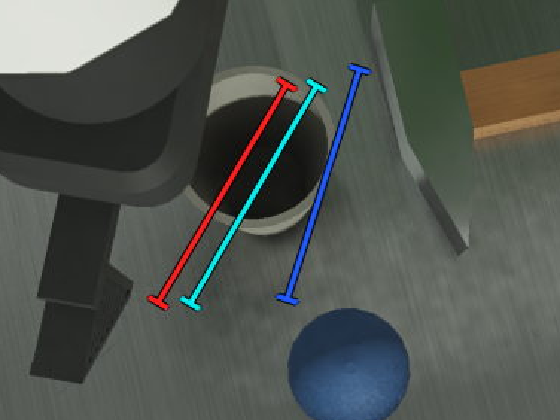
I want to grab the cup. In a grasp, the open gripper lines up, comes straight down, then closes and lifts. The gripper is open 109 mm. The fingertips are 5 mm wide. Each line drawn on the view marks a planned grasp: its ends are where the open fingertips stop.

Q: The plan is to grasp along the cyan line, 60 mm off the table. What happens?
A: It's held firmly, and lifts cleanly.
